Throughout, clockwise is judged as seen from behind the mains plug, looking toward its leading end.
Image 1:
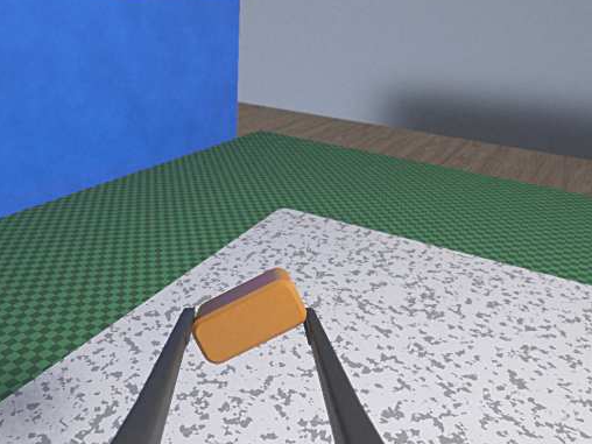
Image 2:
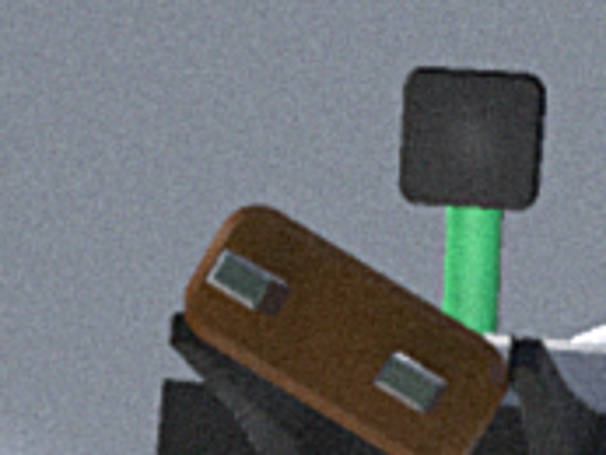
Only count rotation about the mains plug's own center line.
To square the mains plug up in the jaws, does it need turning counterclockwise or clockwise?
clockwise
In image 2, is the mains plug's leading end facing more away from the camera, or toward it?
toward
